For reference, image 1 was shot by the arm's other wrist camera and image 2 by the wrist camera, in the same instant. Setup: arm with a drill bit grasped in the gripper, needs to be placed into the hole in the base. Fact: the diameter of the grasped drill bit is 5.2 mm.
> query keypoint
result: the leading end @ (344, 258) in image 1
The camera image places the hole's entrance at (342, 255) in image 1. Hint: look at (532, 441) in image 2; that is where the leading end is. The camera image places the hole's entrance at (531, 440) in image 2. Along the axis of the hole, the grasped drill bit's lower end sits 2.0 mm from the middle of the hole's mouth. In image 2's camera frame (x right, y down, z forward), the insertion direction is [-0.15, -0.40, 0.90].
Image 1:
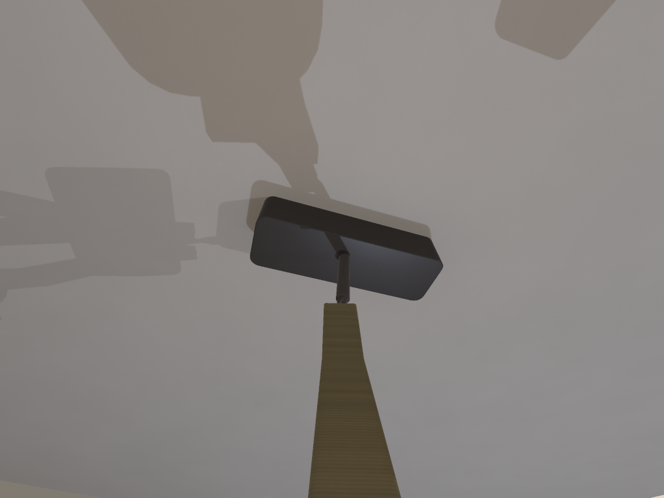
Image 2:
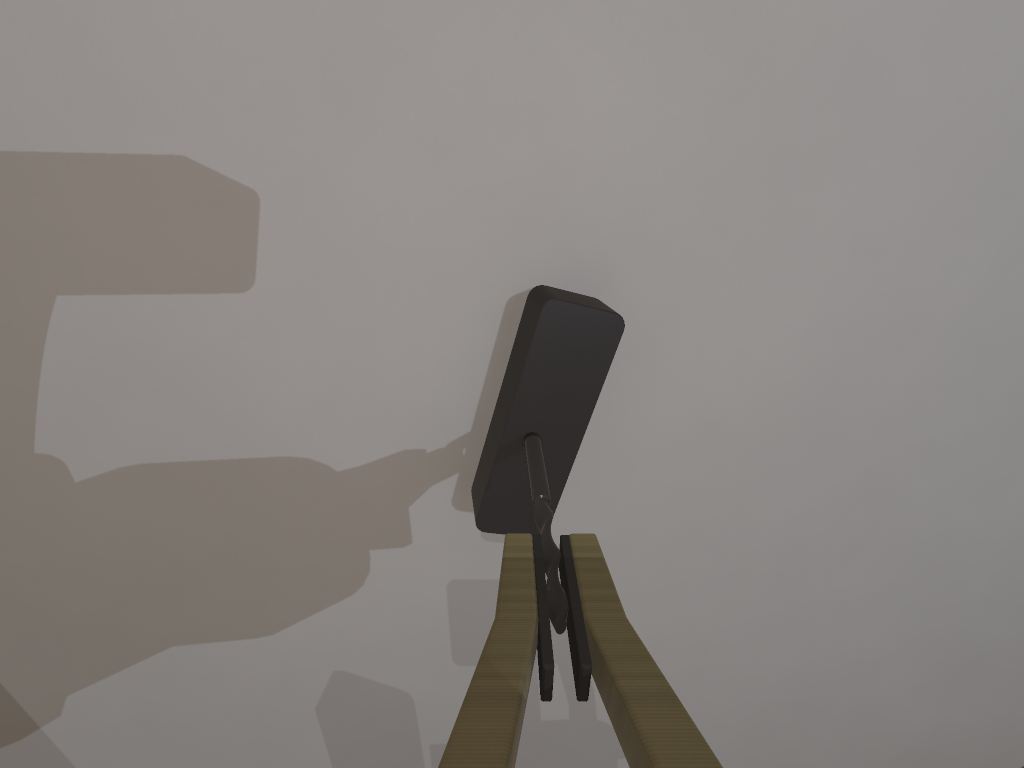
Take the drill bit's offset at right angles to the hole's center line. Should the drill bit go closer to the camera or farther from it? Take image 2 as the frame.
Farther

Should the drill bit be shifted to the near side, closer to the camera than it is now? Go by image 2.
No

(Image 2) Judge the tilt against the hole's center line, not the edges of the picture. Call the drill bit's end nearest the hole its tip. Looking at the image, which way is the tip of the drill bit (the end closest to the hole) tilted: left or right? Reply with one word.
right

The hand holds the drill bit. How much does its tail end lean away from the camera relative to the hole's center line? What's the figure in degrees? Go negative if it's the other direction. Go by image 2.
1

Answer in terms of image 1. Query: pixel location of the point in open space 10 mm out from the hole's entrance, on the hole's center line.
(343, 269)

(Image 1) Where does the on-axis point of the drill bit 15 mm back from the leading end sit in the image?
(343, 277)

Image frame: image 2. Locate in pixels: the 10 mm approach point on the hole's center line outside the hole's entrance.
(537, 456)

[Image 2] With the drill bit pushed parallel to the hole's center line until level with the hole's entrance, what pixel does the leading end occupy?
(531, 437)

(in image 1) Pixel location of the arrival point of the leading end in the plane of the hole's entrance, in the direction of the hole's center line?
(344, 255)

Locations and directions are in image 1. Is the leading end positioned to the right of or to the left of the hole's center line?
right
